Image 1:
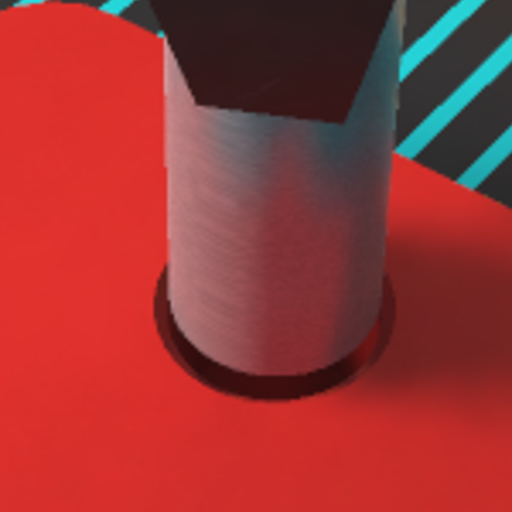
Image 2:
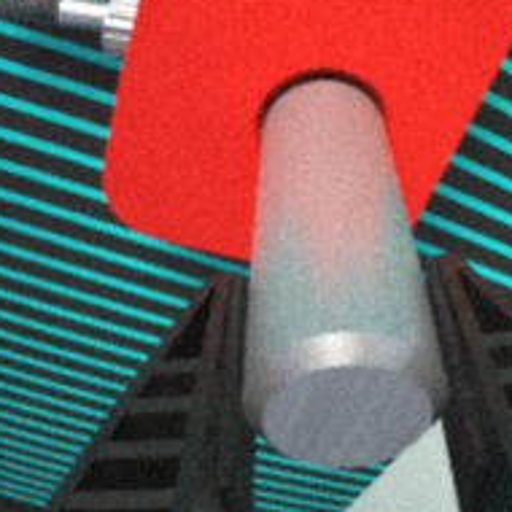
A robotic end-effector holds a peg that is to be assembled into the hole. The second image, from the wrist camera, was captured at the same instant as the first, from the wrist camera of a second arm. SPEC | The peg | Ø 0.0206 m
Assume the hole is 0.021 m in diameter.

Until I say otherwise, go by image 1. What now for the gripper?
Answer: It's lined up and straight, so push it straight in.

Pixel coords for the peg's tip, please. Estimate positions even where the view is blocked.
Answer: (275, 302)

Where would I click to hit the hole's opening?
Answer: (274, 304)

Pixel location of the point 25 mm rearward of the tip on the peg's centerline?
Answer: (279, 132)

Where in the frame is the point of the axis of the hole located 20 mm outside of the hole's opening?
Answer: (279, 170)

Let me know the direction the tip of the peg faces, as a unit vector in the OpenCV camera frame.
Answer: [-0.02, 0.66, 0.75]

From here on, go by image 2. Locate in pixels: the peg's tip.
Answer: (323, 131)

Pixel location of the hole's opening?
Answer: (322, 130)

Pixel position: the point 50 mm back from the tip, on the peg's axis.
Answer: (340, 339)

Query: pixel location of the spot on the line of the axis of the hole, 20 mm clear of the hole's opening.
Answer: (327, 192)

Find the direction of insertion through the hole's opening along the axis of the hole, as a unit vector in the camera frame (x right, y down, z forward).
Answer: [-0.07, -0.68, 0.73]

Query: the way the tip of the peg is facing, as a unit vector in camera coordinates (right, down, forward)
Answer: [-0.07, -0.68, 0.73]

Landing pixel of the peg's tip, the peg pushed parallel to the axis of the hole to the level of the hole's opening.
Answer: (323, 130)

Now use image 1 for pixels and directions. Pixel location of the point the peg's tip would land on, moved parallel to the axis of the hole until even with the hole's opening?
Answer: (275, 304)

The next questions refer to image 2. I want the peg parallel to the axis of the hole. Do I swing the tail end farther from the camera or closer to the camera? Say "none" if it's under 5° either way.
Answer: none
